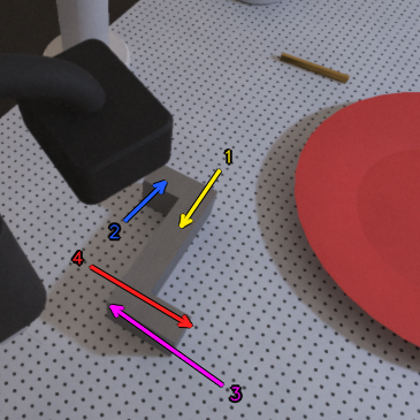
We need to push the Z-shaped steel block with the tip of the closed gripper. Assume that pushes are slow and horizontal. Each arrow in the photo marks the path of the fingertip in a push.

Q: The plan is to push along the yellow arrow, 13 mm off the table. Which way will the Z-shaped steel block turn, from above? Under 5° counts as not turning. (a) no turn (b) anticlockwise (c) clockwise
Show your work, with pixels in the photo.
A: The push goes from (219, 170) to (181, 225).
In the photo, it goes mostly down.
The center of mass is at (163, 253).
The push's line passes through the center of mass.
Pushing down, through the center of mass, slides it with almost no turn.
Answer: a
